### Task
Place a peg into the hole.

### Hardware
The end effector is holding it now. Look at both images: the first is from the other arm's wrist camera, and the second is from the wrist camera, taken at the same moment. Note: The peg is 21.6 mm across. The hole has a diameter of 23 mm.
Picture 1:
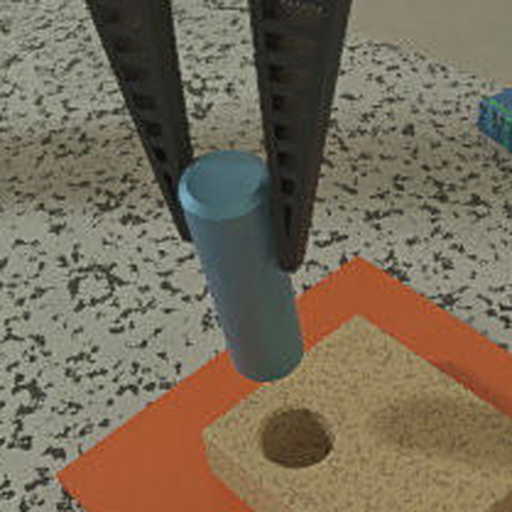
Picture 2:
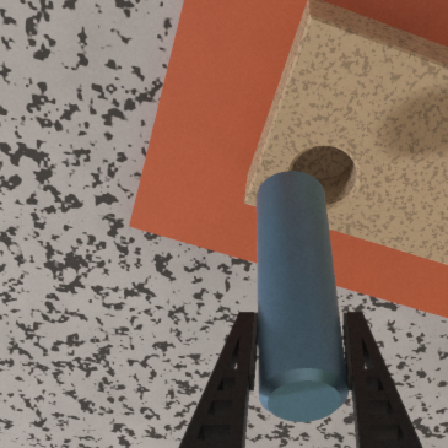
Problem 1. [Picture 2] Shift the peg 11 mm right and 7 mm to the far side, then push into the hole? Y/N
No. Swing the peg's back end 3° left and 11° to the near side, pivoting on its leading end. Then make that move, and guide it straight in.
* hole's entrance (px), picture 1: x=297, y=435
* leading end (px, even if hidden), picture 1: x=268, y=353
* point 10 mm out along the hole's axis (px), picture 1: x=295, y=414
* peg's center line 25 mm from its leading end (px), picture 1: x=256, y=306
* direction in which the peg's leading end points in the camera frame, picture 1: [0.04, 0.47, 0.88]
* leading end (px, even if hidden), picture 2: x=290, y=194
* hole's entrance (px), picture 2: x=324, y=177
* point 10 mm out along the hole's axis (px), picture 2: x=324, y=191
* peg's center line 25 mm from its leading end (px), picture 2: x=294, y=249
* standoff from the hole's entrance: 25 mm
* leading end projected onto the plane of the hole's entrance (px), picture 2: x=291, y=159
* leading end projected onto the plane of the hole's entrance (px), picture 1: x=276, y=406
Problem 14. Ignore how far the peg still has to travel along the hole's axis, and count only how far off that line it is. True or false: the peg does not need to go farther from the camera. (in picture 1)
True
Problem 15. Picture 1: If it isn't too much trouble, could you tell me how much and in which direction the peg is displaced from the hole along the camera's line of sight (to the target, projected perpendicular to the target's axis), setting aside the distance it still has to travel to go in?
12 mm away from the camera
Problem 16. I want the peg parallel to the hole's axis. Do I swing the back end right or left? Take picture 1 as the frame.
right
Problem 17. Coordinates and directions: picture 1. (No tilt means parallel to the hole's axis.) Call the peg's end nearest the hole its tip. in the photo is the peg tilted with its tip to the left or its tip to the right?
right
